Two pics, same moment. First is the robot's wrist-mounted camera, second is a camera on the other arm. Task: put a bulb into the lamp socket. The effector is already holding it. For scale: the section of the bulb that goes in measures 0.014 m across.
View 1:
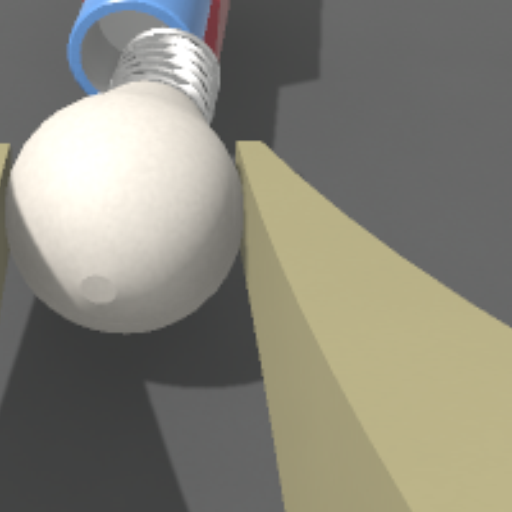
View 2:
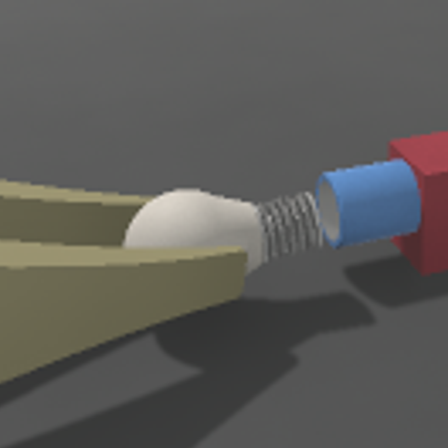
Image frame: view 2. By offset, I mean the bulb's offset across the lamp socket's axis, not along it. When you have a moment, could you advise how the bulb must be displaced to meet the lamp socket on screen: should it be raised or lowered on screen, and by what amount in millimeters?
Raised, 1 mm

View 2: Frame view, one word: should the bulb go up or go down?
up

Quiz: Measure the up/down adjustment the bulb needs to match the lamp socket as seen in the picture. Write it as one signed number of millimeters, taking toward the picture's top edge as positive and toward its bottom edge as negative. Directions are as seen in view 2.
+1 mm

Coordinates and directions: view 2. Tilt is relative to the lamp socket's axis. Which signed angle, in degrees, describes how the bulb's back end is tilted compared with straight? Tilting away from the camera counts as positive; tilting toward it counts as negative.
+5°

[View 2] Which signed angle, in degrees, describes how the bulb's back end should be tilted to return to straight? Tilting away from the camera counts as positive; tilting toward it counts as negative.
-5°

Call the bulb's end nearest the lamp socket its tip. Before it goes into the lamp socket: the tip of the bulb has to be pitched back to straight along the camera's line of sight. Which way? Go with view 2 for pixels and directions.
Away from the lens

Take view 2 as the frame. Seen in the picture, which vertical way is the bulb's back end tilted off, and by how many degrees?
Down, 2°

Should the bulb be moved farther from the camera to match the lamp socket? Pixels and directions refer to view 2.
Yes
